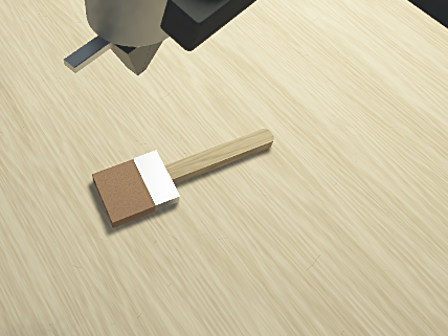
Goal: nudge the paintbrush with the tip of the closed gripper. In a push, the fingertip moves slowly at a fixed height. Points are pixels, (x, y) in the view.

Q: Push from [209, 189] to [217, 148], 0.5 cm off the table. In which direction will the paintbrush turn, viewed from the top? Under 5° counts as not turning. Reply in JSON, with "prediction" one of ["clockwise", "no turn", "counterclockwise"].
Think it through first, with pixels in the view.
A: In the view, it goes mostly up.
The center of mass is at [168, 175].
The push's line passes right of the center of mass.
Pushing up, right of the center of mass, turns it counterclockwise.
Answer: {"prediction": "counterclockwise"}
